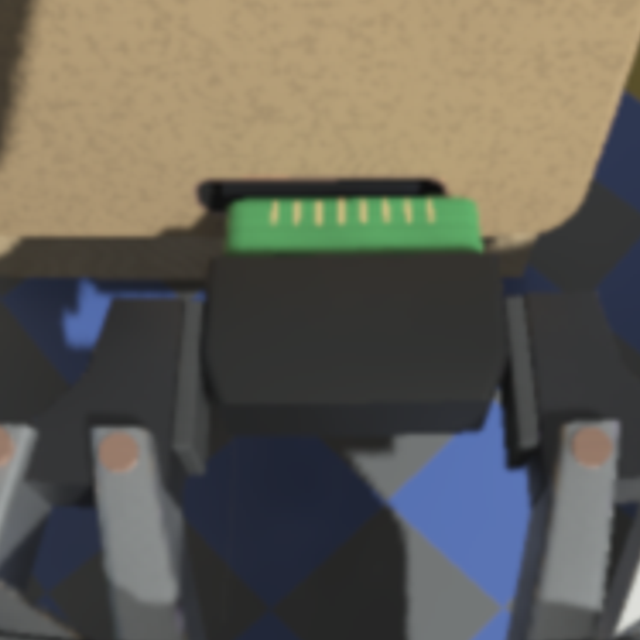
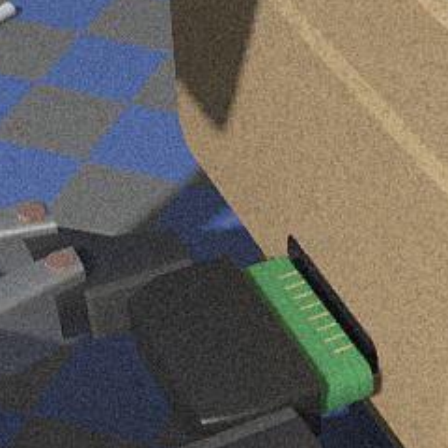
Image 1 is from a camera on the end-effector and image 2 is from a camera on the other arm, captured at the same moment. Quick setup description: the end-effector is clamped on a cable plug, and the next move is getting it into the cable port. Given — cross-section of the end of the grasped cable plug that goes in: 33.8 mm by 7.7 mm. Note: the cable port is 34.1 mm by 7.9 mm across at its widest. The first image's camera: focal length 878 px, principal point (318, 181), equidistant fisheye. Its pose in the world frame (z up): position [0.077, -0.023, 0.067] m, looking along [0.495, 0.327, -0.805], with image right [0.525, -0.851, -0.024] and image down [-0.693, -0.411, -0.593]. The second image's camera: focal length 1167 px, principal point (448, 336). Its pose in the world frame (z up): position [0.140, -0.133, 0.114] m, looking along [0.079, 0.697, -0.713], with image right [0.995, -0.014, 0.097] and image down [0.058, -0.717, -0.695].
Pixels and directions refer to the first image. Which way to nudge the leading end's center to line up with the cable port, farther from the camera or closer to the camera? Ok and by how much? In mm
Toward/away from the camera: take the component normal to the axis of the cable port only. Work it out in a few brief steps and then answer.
The first image: leading end at (352, 214), cable port at (320, 195)
The second image: leading end at (326, 322), cable port at (330, 302)
Let g be the gap along the axis, d the offset away from the first image's camera, and s the offset to the right in the first image
s ≈ 4.4 mm
In the first image it looks 2.4 mm out along the axis: 0.81 g + 0.58 d - 0.01 s = 2.4
In the second image it looks 3.1 mm across the axis (down is positive): 0.66 d + 0.75 s = 3.1
Solving: g = 3.2 mm, d = -0.3 mm
Answer: Farther, 0.3 mm
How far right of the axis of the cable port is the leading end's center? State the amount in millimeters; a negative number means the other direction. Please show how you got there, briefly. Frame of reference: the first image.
Leading end at (352, 214), cable port at (320, 195)
Gap along the axis ≈ 3.2 mm
Pushed straight in, it lands at (352, 194)
Its miss has a component of 31.8 px right
Scale that way ≈ 7.28 px/mm
Offset = 31.8 / 7.28 = 4.4 mm
Answer: +4.4
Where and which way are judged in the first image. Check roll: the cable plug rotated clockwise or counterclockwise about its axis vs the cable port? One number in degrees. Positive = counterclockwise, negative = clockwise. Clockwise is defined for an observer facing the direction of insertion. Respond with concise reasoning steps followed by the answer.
Across its leading end, its midline runs from (228, 215) to (476, 211)
Matched to the cable port, that would run from (227, 214) to (476, 212)
So it's rolled about 1° counterclockwise
Answer: +1
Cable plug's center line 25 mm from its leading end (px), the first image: (354, 385)
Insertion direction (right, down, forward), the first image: [0.01, -0.81, 0.59]
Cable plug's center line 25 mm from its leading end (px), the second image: (191, 371)
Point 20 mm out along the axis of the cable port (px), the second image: (226, 338)
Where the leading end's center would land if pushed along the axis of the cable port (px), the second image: (342, 316)
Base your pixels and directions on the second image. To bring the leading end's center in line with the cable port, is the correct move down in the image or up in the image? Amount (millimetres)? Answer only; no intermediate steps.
Up, 3.1 mm
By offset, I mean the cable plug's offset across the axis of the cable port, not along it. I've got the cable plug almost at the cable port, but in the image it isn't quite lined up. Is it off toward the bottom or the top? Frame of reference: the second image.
bottom
